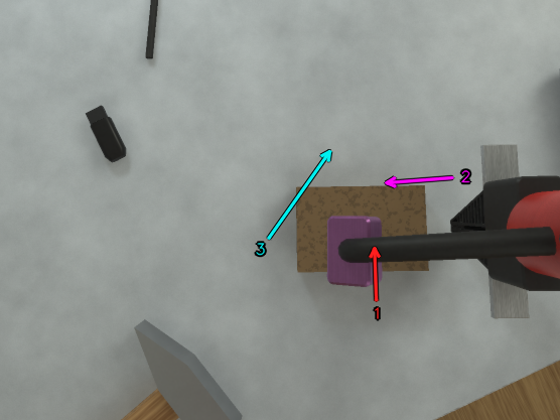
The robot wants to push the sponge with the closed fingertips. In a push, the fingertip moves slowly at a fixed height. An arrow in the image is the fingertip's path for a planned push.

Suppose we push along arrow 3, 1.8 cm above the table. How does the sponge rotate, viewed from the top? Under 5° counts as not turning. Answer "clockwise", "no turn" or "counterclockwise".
clockwise
